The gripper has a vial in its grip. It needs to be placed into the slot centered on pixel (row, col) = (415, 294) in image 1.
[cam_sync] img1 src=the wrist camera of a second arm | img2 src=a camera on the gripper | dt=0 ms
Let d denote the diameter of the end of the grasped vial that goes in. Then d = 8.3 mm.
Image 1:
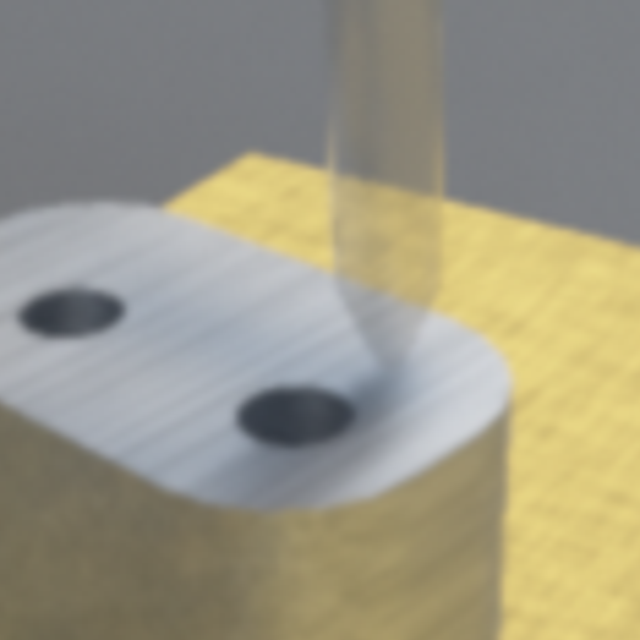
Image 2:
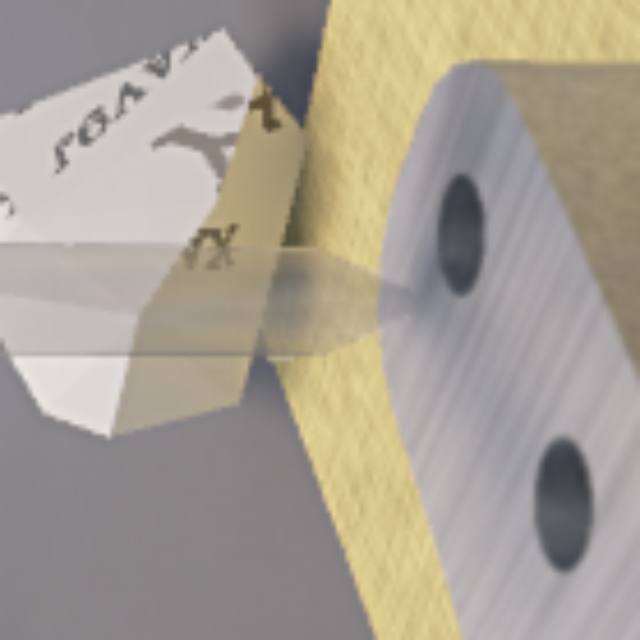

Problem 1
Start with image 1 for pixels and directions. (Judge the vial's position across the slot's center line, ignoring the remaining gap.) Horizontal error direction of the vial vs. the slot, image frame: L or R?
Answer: R
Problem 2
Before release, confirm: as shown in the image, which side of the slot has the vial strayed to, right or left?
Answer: Right
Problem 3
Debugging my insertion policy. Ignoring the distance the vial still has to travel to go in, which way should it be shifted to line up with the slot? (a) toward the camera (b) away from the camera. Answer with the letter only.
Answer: a
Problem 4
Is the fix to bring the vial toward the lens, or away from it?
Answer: Toward the lens, 5.6 mm.
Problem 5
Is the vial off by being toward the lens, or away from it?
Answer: Away from the lens, 5.6 mm.
